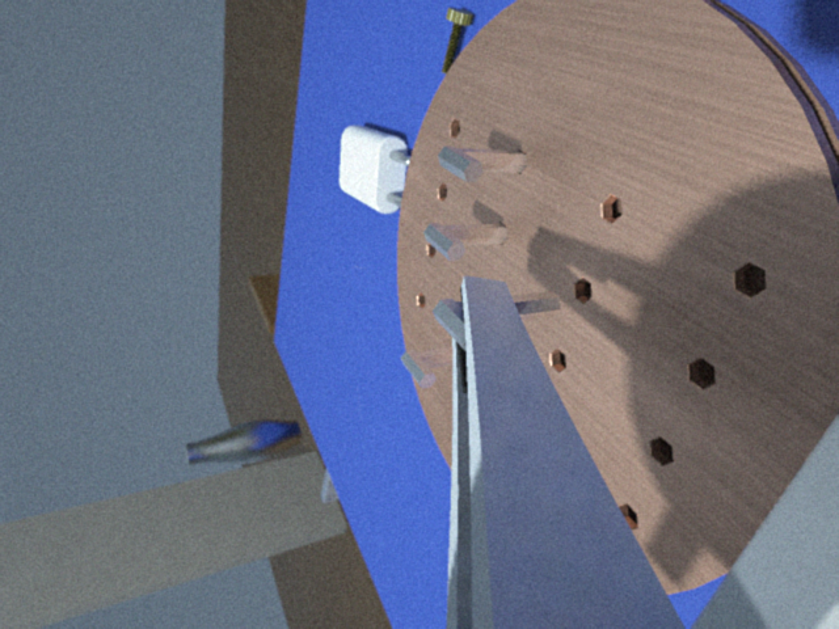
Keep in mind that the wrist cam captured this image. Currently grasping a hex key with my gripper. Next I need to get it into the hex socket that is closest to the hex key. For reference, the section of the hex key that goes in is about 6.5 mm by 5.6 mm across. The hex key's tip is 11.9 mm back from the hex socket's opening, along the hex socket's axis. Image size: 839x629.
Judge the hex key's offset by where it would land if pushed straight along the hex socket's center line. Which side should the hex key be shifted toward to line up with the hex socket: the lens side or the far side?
the far side

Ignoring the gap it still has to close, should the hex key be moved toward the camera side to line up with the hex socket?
No

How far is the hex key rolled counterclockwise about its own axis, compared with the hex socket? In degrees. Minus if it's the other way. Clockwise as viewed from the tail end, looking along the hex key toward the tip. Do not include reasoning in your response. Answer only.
0.0
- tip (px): x=553, y=303
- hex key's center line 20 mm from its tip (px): x=492, y=310
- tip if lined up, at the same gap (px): x=549, y=294
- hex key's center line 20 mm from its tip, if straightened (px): x=492, y=310
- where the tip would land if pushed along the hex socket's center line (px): x=586, y=299
